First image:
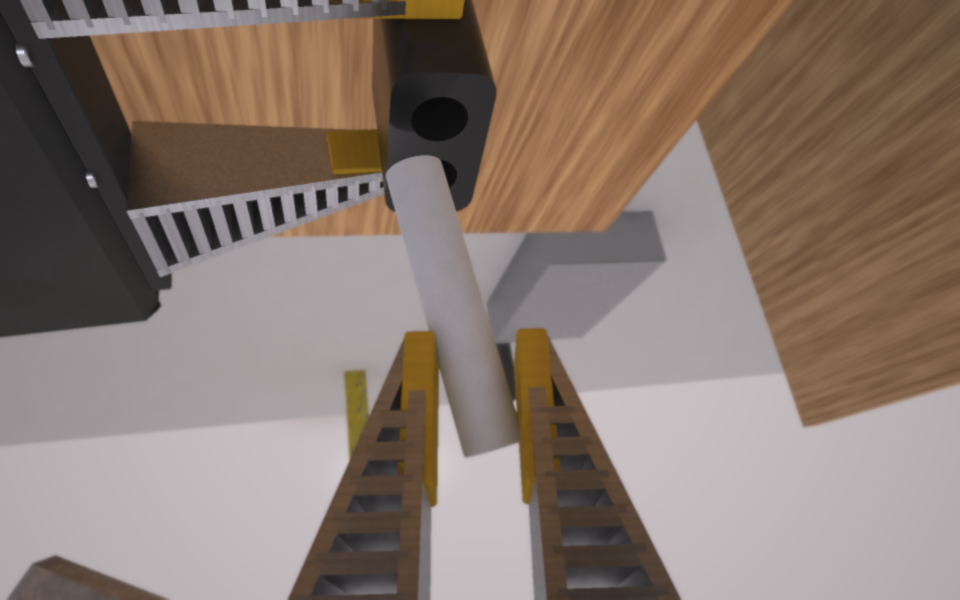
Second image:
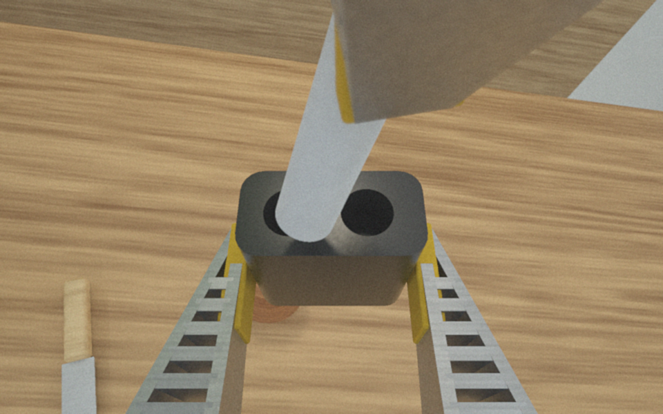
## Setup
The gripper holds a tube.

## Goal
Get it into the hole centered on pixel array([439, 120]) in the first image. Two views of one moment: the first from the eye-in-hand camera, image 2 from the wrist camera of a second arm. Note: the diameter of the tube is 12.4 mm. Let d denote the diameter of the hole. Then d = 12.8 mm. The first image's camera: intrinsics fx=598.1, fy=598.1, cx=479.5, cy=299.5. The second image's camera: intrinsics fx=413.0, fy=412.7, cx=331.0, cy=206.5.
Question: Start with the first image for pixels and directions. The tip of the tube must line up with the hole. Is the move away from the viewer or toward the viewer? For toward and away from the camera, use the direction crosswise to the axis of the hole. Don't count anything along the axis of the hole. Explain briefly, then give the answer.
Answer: The first image: tip at (413, 170), hole at (439, 120)
The second image: tip at (305, 216), hole at (289, 211)
Let g be the gap along the axis, d the offset away from the first image's camera, and s the offset to the right in the first image
s ≈ -7.5 mm
In the first image it looks 9.2 mm out along the axis: 0.68 g + 0.73 d + 0.03 s = 9.2
In the second image it looks 2.9 mm across the axis (right is positive): 1.0 d = 2.9
Solving: g = 10.7 mm, d = 2.9 mm
=> Toward
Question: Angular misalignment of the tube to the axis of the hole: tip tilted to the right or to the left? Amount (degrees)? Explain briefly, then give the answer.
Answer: Tip at (413, 170)
50 mm back along its center line: (478, 392)
If it were straight, that would be at (446, 381)
The difference has a component of 29.0 px to the right
At about 5.31 px/mm, that's 29.0 / 5.31 = 5.5 mm
Its rear end leans asin(5.5 / 50) = 6° that way, so its tip points to the left
=> 6° left
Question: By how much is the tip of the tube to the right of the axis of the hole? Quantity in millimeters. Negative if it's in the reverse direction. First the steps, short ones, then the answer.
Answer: Tip at (413, 170), hole at (439, 120)
Gap along the axis ≈ 10.8 mm
Pushed straight in, it lands at (408, 134)
Its miss has a component of 33.5 px to the left
Scale that way ≈ 4.45 px/mm
Offset = 33.5 / 4.45 = 7.5 mm
=> -7.5
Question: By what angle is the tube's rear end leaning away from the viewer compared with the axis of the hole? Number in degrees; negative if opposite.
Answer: +18
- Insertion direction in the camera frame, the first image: [-0.17, -0.85, 0.50]
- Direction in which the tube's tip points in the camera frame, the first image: [-0.28, -0.94, 0.20]
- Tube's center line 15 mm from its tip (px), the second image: (323, 168)
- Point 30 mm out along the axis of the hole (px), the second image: (274, 132)
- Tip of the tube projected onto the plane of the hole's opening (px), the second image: (307, 237)
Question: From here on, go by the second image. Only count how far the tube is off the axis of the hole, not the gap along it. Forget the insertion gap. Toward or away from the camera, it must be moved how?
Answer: Away from the camera
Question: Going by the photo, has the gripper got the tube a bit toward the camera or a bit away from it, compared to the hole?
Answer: A bit toward the camera, 7.4 mm.
